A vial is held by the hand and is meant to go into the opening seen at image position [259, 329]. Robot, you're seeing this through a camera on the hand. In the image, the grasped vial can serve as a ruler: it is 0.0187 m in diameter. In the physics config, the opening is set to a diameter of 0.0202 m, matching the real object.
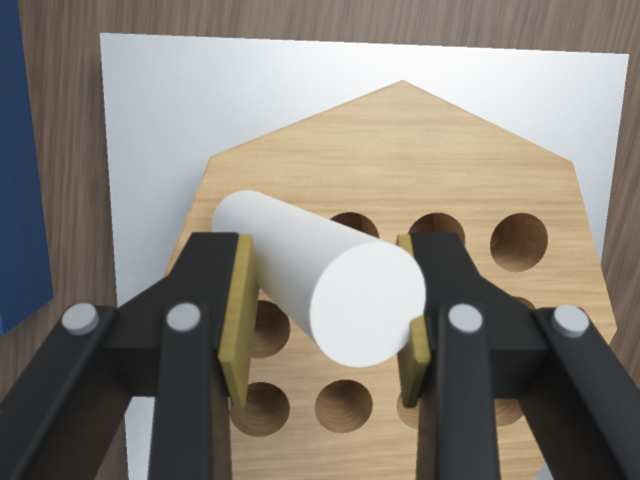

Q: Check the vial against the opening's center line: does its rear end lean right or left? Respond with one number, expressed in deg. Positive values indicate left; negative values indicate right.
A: -17
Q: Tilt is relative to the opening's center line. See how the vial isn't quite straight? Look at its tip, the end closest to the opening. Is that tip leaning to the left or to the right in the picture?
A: Left
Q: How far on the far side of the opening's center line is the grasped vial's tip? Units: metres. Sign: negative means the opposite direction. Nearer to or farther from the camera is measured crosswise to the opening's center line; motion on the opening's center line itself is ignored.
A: -0.037
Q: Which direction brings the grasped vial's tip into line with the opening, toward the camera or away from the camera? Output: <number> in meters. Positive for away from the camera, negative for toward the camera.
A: 0.037
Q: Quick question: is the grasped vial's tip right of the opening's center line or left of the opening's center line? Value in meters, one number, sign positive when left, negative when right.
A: 0.007
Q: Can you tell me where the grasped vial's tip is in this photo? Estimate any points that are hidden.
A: x=245, y=224
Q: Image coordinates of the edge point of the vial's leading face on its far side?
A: x=242, y=254
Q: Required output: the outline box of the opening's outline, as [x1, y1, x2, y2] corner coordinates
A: [228, 300, 290, 358]
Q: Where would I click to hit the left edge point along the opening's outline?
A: x=228, y=326
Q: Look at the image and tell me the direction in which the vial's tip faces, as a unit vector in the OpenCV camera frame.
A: [-0.39, -0.20, 0.90]
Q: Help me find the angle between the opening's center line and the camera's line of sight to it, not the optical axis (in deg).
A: 22 degrees
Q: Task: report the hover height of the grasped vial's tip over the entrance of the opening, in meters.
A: 0.019 m
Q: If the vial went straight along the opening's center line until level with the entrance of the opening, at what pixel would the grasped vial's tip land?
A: x=248, y=214
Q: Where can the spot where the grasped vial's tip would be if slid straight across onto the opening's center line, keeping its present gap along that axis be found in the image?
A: x=258, y=354
